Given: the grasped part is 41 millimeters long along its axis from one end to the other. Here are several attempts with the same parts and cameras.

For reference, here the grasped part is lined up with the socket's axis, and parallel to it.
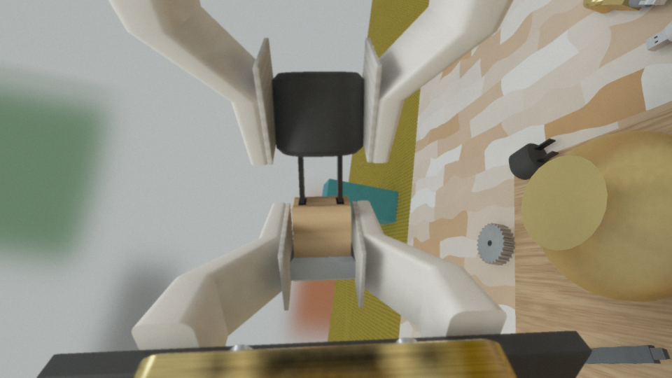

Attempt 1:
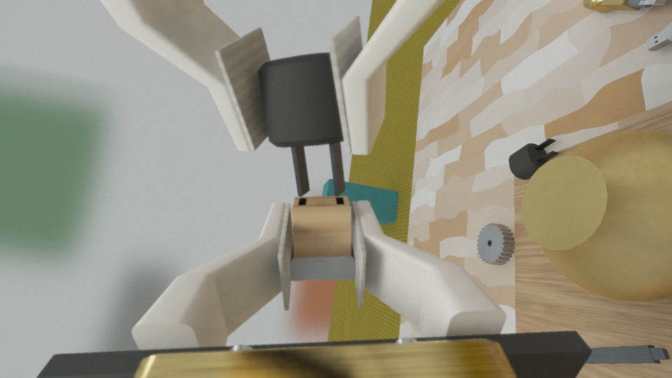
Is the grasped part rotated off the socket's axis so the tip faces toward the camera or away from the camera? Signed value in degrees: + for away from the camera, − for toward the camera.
-2
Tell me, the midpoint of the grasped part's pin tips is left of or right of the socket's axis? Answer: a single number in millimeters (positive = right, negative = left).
0.3
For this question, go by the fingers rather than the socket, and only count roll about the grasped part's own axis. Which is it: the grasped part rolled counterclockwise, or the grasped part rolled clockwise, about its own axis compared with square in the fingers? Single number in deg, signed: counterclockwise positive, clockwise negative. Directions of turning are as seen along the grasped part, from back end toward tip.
0
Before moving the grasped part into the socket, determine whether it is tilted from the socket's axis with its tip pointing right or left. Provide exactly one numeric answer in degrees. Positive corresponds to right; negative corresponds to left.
6

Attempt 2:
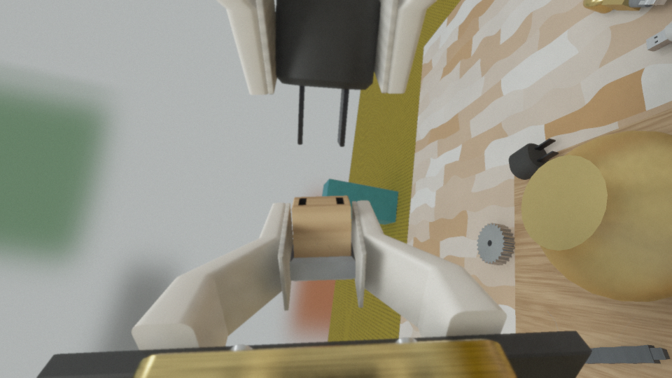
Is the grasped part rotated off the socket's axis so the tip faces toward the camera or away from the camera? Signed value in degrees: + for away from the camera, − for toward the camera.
3
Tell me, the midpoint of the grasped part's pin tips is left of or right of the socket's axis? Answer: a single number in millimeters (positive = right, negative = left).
0.2
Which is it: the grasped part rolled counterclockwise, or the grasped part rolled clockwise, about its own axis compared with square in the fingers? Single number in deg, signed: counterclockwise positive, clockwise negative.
4
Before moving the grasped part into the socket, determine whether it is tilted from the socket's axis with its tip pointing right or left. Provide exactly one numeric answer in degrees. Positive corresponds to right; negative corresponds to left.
-5

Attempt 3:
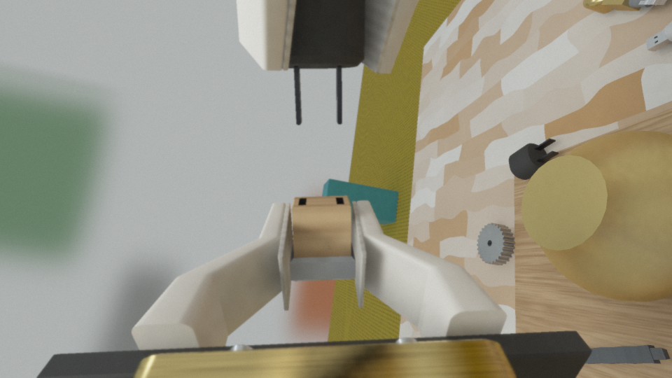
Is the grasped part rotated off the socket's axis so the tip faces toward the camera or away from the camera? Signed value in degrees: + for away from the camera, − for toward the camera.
0
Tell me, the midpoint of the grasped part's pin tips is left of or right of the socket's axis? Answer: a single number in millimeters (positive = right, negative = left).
-0.1
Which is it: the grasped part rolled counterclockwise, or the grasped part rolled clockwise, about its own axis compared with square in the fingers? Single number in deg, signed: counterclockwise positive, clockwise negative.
-28
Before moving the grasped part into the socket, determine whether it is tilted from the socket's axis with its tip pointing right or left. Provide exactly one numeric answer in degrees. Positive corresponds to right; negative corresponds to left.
0

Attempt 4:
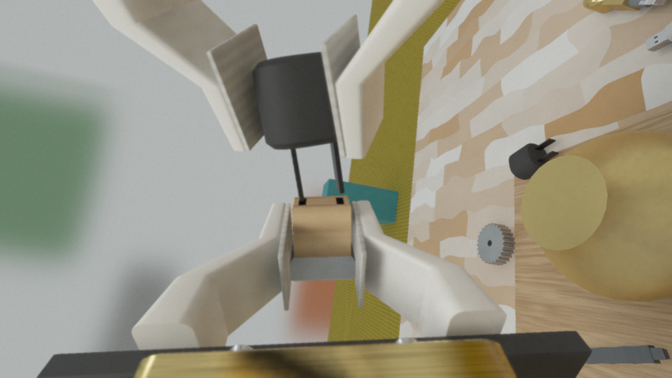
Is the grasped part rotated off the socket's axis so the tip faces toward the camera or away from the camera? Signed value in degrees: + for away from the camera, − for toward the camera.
-1
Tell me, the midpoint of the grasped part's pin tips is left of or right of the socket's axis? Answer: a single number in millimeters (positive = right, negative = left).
0.0
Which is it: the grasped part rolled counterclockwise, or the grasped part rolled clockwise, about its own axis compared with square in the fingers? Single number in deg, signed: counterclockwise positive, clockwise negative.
32
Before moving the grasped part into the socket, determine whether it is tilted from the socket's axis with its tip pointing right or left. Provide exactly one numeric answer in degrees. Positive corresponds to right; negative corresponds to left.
7

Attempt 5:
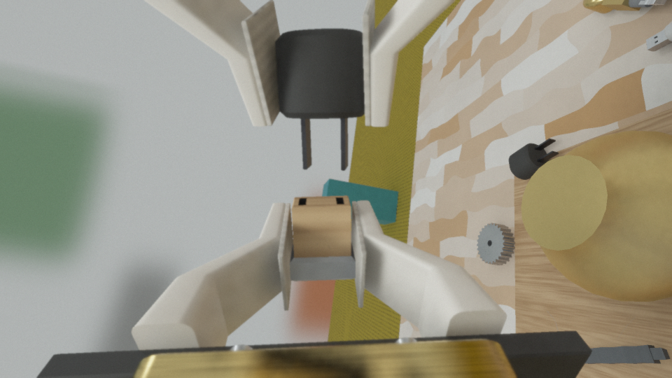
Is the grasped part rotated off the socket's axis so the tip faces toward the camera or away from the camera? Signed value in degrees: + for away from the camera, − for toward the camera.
0
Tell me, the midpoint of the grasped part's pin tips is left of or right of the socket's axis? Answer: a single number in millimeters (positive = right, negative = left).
1.8
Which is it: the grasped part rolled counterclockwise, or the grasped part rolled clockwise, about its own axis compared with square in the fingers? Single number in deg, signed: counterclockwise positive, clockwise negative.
0
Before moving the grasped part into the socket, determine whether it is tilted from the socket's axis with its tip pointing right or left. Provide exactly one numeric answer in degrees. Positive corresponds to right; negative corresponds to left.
0

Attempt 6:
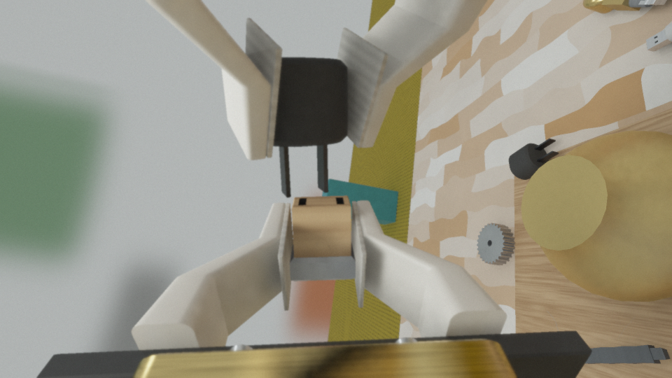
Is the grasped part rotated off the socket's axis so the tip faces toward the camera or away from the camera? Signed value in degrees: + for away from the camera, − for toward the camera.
0
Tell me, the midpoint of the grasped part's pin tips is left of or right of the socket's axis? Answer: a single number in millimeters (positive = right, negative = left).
-5.3
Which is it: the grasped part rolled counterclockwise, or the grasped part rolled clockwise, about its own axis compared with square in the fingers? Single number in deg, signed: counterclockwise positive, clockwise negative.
-7
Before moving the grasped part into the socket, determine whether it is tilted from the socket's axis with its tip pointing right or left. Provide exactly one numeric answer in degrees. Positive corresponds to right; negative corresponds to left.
0
